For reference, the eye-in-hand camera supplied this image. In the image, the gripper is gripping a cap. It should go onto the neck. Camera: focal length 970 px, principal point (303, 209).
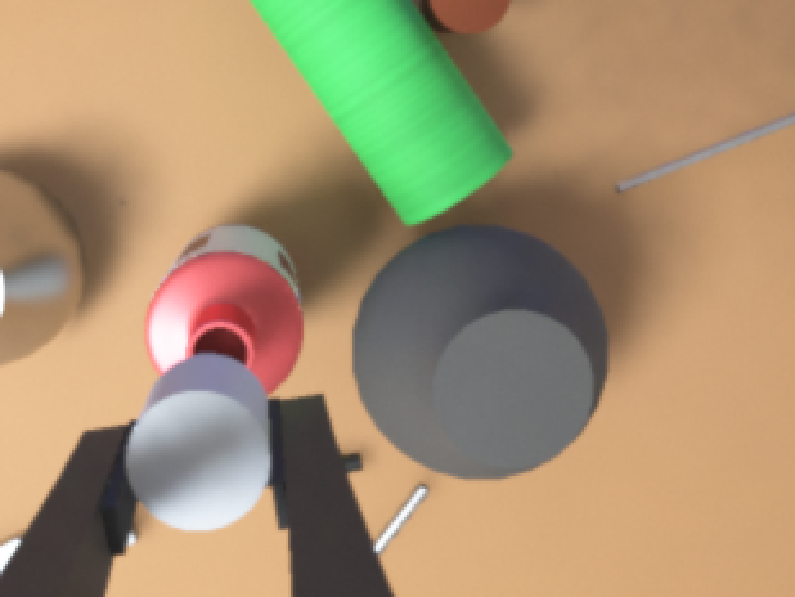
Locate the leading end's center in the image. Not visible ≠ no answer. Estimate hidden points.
(208, 414)
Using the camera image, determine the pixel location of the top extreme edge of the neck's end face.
(219, 320)
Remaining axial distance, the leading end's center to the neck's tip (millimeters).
Unclear from nearly end-on: about 29 to 51 mm. A look from the side would settle it.
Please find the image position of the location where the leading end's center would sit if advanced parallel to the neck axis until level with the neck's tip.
(221, 345)
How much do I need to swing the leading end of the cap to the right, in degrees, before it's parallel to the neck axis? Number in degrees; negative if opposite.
0.0
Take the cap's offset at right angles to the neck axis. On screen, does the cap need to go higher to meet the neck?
No
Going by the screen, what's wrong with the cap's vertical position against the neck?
It's high
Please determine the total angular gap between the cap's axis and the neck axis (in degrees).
0.1°
